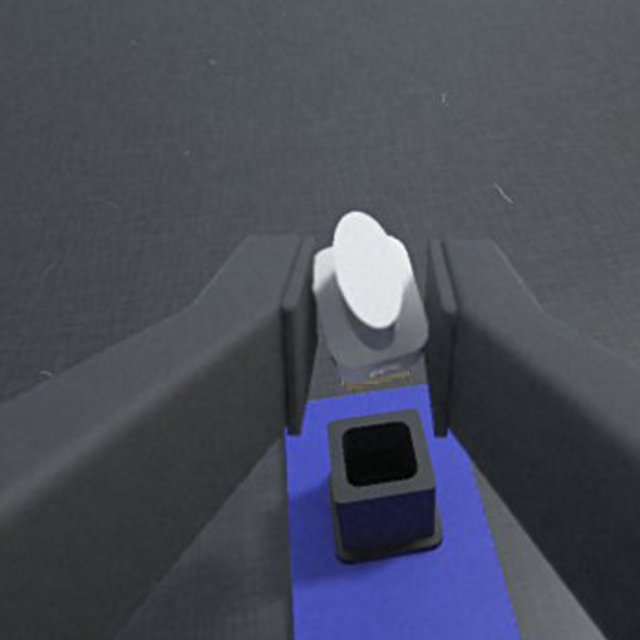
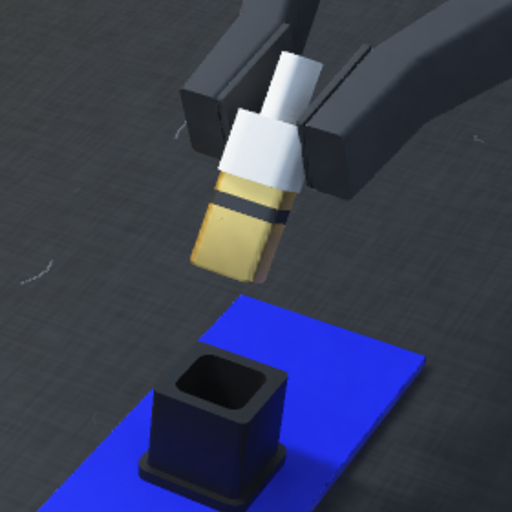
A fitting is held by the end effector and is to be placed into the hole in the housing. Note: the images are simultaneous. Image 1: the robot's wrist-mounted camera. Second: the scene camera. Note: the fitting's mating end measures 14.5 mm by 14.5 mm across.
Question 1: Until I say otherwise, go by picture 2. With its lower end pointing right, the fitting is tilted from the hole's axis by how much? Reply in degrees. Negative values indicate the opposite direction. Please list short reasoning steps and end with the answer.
Lower end at (226, 273)
30 mm back along its center line: (273, 140)
If it were straight, that would be at (239, 153)
The difference has a component of 32.4 px right
At about 4.94 px/mm, that's 32.4 / 4.94 = 6.6 mm
Its back end leans asin(6.6 / 30) = 13° that way, so its lower end points left
Answer: -13

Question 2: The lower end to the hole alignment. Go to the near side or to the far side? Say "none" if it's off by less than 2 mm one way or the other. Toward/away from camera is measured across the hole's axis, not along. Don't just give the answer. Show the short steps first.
Picture 2: lower end at (226, 273), hole at (221, 381)
Picture 1: lower end at (370, 349), hole at (379, 452)
Let g be the gap along the axis, d the offset away from picture 2's camera, and s the offset to the right in picture 2
s ≈ -1.4 mm
In picture 2 it looks 23.4 mm out along the axis: 0.8 g + 0.6 d = 23.4
In picture 1 it looks 20.5 mm out along the axis: 0.57 g - 0.73 d - 0.37 s = 20.5
Solving: g = 31.4 mm, d = -2.9 mm
Answer: Far side

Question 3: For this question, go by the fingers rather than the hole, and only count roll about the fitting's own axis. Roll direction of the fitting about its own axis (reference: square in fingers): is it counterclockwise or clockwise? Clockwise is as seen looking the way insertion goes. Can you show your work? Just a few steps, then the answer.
Across its lower end, its midline runs from (196, 262) to (257, 283)
Square in the fingers, that would run from (199, 263) to (254, 283)
So it's rolled about 16° counterclockwise
Answer: Counterclockwise

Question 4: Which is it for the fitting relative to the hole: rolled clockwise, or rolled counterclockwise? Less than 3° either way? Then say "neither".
Counterclockwise

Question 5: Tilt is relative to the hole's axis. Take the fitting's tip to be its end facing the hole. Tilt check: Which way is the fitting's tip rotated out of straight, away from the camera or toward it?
The tip is rotated 28° toward the camera.
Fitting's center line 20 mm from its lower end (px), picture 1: (369, 324)
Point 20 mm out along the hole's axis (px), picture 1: (374, 397)
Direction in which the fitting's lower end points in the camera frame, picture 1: [-0.04, 0.28, 0.96]
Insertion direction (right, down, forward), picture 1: [0.02, 0.73, 0.68]
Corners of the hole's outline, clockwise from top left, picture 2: (204, 351), (271, 375), (238, 412), (170, 387)
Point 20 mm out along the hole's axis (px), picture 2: (229, 309)
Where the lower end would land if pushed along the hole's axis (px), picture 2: (213, 388)
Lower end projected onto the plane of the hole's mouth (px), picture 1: (378, 441)

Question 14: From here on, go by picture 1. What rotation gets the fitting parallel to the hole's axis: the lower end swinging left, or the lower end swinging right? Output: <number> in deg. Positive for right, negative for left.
1

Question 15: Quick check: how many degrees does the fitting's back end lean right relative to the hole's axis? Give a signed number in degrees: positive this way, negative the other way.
1
